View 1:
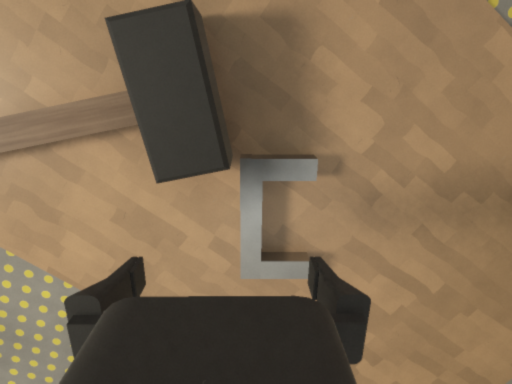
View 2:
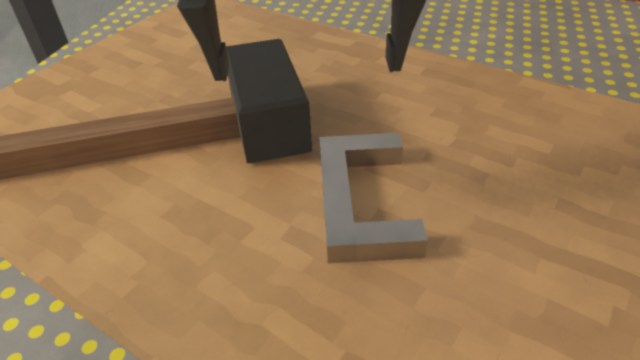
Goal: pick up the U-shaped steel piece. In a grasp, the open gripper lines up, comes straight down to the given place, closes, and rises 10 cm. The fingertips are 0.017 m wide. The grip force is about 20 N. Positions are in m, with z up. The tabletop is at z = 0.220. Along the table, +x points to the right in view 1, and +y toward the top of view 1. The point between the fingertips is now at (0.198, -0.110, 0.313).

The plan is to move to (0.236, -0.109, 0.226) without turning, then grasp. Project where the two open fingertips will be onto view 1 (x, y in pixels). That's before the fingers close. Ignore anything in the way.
(226, 205) and (335, 206)

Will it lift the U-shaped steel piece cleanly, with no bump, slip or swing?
Yes.

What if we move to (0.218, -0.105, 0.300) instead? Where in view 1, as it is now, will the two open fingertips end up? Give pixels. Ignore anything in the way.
(187, 248) and (340, 247)

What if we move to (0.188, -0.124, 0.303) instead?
(135, 281) and (286, 280)
